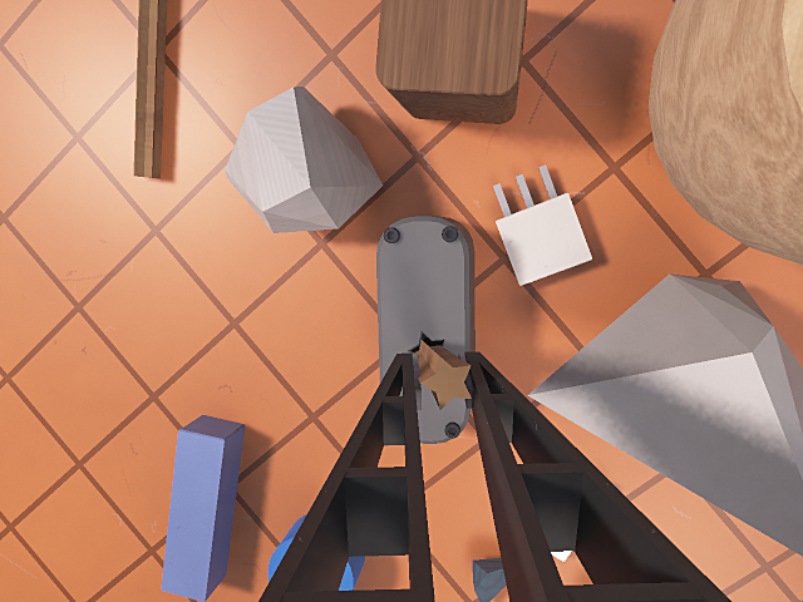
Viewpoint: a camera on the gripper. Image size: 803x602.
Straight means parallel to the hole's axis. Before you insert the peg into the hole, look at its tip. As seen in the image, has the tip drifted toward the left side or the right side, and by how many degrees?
The left side, 10 degrees
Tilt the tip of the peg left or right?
Right
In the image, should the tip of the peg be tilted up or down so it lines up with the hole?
up
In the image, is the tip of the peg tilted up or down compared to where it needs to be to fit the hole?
down
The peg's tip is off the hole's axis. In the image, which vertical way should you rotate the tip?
Up
